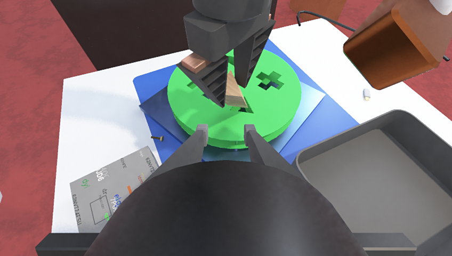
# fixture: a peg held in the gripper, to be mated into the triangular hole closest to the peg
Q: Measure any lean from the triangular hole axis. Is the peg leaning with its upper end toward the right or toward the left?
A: Its upper end is leaning toward the left.
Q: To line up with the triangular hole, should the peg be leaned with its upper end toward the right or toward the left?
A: Its upper end should be leaned toward the right.
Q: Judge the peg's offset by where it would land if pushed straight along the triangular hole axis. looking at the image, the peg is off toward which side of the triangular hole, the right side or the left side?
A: the left side
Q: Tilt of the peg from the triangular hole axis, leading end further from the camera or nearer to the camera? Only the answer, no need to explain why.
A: further
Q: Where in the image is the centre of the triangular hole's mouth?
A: (242, 106)
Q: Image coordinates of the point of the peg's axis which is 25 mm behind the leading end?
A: (236, 98)
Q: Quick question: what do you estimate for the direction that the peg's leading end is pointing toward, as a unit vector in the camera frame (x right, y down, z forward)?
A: [0.17, 0.02, 0.99]
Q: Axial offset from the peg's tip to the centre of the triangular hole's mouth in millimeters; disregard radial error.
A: 13 mm
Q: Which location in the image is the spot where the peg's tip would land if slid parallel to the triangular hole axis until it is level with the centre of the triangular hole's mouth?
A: (238, 106)
